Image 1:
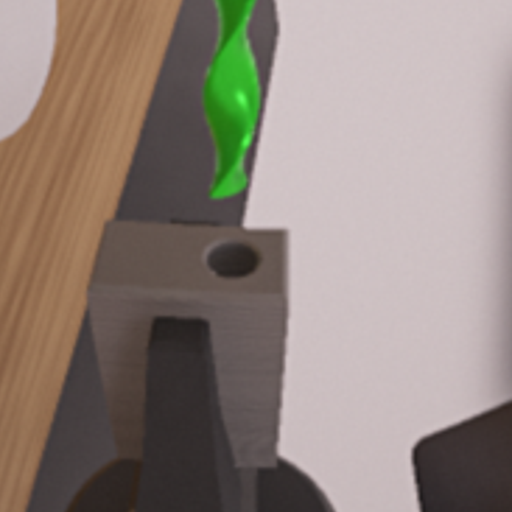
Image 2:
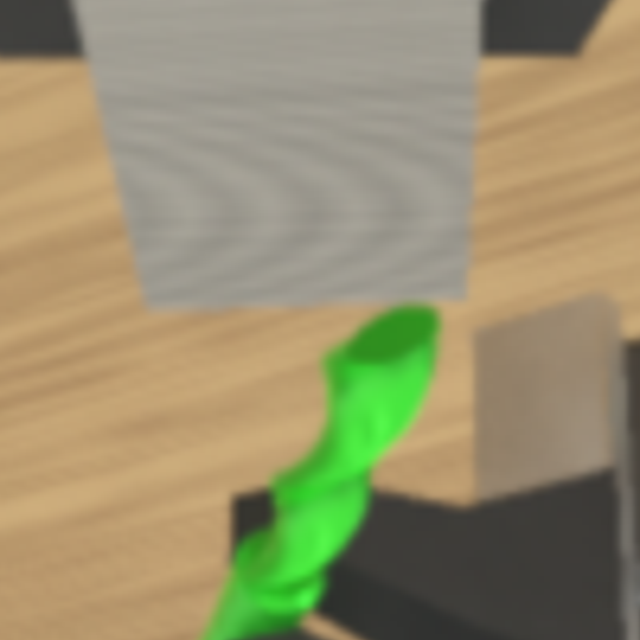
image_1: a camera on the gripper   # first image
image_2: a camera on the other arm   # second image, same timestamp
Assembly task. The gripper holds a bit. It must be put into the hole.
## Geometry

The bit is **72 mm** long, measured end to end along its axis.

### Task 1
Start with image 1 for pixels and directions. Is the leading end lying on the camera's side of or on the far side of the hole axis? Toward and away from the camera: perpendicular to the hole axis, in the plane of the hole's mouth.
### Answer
Camera's side
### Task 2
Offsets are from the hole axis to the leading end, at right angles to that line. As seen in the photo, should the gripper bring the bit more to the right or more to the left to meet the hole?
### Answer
It should bring it more to the right.
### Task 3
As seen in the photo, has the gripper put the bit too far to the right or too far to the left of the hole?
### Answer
It has put it too far to the left.
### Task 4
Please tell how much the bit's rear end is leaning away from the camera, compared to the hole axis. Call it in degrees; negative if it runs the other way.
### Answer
14
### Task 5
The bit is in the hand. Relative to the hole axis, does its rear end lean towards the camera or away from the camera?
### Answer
Away
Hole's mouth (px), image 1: (232,257)
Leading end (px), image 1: (228,188)
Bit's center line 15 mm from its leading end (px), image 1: (230,88)
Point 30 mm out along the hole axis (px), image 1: (233,106)
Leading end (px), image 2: (393,334)
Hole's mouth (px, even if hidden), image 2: (302,175)
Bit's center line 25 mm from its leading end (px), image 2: (316,494)
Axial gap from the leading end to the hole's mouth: 19.3 mm
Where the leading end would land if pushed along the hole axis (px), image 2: (391,165)
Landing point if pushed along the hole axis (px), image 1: (228,279)
